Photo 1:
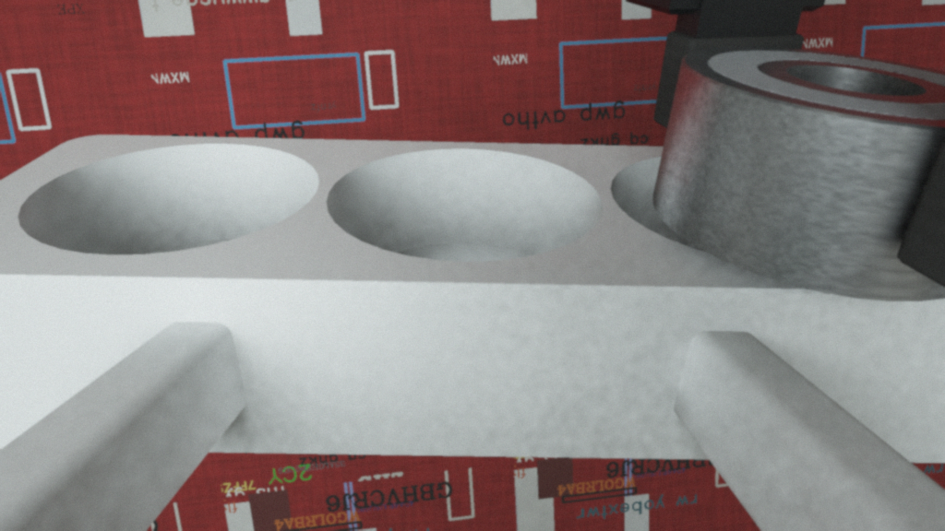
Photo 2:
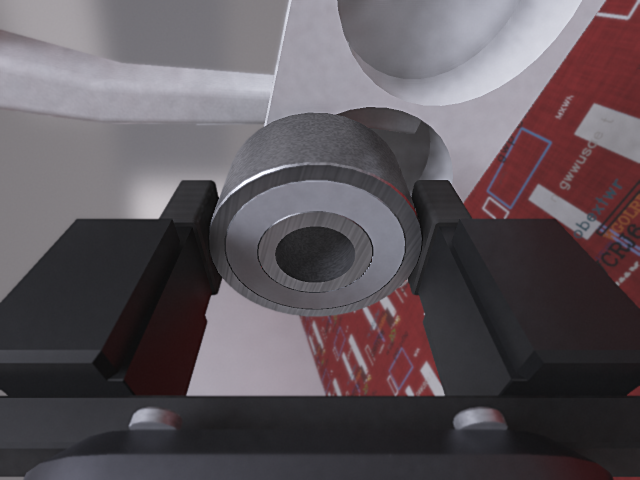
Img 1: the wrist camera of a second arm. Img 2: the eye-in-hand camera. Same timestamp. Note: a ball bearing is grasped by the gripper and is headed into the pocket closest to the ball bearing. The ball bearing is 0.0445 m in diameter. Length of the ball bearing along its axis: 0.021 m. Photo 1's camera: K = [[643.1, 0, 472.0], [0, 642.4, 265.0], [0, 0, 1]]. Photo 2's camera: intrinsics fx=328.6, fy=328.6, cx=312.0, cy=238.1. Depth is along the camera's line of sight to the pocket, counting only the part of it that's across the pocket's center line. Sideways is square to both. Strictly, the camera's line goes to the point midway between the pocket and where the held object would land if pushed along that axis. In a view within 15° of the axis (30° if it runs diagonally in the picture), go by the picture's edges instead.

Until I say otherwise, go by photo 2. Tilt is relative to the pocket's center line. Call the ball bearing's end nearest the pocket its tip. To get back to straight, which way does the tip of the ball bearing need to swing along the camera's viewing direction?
Away from the camera
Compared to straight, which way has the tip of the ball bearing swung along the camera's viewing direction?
Toward the camera
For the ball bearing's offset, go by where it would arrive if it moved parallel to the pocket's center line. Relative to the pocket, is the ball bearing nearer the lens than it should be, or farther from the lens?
Nearer
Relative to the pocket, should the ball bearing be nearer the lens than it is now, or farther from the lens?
Farther
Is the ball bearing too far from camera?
No
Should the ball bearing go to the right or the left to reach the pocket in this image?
The right
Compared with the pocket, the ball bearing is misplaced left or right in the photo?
Left
